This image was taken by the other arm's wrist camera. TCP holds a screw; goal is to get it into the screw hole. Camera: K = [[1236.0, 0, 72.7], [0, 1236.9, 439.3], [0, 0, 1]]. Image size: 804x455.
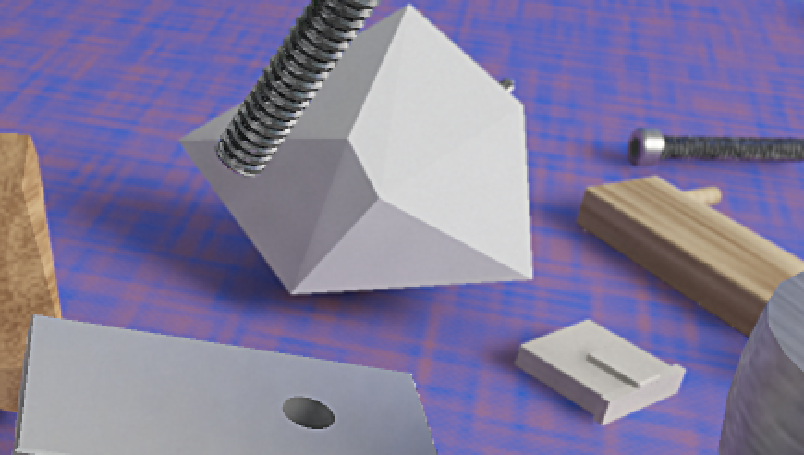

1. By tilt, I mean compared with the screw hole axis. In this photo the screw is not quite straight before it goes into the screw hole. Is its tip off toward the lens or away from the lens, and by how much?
Away from the lens, 10.0°
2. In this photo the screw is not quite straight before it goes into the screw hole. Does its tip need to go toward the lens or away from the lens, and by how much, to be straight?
Toward the lens, 10.0°
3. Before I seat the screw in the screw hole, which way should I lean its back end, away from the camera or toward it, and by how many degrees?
Away from the camera, by 10.0 degrees.
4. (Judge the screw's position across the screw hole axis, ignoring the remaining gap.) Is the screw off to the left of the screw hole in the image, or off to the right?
It's off to the left.
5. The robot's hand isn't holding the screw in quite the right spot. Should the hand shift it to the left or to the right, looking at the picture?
It should shift it to the right.
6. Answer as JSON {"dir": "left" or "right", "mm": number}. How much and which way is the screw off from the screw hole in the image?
{"dir": "left", "mm": 15.7}
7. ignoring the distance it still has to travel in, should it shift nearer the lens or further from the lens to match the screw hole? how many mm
nearer the lens, 2.1 mm
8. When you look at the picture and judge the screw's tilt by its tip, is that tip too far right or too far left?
The tip is too far left.
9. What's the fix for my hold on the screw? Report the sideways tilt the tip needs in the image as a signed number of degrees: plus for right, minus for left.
17.6°
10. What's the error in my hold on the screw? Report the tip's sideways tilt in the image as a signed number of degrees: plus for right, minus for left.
-17.6°
